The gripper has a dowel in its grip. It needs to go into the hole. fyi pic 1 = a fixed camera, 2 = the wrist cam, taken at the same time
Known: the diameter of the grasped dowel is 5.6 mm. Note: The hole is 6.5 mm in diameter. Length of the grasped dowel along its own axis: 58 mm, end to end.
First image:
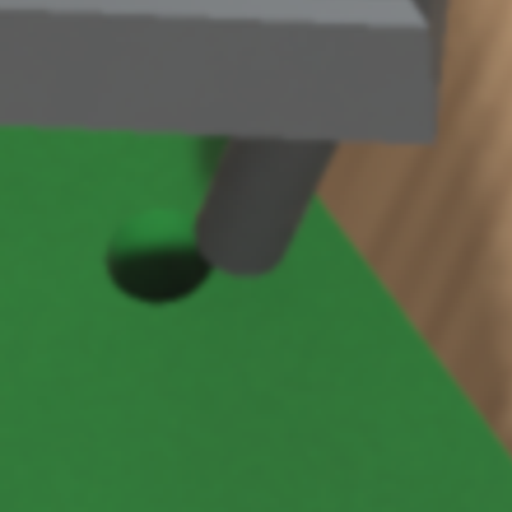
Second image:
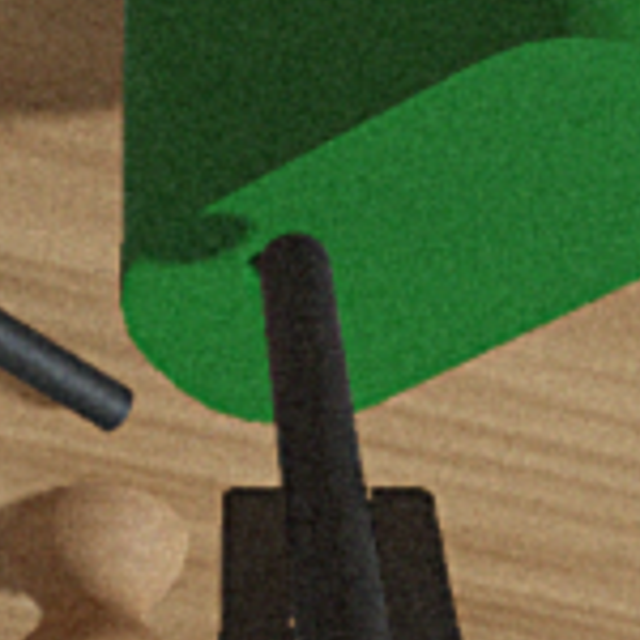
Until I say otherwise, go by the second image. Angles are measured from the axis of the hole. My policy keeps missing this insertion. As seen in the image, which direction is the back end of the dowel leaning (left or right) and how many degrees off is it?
Right, 1.6 degrees
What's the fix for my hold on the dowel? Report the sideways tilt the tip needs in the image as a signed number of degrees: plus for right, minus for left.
1.6°
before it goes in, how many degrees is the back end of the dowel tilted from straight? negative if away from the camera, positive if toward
+17.3°
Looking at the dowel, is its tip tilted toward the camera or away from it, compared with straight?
away
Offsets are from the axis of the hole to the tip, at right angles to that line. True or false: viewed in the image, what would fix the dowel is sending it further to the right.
False
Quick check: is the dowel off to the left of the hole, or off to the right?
It's off to the right.
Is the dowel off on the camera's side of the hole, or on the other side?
the camera's side
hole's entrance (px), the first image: [160, 256]
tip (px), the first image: [241, 234]
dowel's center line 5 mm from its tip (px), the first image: [261, 191]
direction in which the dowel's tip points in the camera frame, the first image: [-0.24, 0.46, 0.86]
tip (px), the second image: [294, 264]
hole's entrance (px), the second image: [282, 274]
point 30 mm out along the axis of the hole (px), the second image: [301, 580]
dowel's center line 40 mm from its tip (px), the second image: [333, 570]
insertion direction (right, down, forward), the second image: [0.00, -0.65, 0.76]
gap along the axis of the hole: 4 mm
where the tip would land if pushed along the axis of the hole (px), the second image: [292, 229]
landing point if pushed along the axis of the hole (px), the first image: [246, 269]
